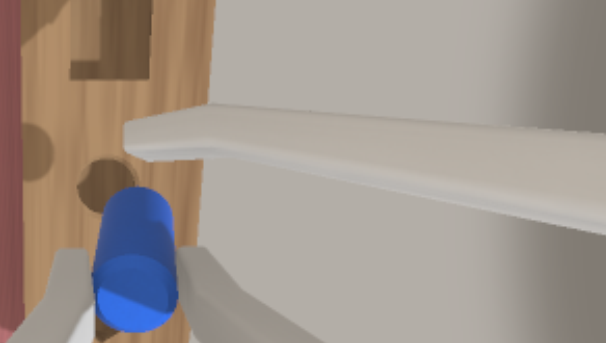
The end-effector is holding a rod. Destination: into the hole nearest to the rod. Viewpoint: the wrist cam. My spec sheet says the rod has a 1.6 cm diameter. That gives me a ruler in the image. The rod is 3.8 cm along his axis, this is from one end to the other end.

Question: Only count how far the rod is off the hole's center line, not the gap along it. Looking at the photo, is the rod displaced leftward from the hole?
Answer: No
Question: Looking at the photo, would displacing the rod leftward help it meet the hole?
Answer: Yes
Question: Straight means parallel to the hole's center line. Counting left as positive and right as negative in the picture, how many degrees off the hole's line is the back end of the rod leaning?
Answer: 9°
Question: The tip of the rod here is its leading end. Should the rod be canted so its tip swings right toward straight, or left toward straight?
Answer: Left
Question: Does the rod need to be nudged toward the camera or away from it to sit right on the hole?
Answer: Away from it
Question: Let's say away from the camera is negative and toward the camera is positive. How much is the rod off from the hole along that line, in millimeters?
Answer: +2 mm
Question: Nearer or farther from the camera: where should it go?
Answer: farther
